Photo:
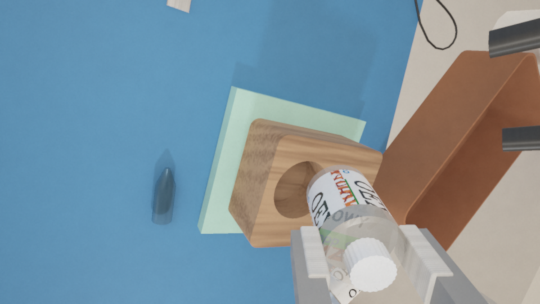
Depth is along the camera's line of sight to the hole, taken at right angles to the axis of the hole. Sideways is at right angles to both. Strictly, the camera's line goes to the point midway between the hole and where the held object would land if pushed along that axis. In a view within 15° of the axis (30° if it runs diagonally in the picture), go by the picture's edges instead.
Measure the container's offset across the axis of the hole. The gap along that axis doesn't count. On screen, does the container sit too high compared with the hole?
Yes
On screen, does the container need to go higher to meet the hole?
No
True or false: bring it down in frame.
True
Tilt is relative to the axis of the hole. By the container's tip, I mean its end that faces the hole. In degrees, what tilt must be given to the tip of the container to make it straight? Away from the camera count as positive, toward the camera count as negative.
-20.2°
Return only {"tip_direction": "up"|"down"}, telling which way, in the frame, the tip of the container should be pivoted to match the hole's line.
{"tip_direction": "down"}
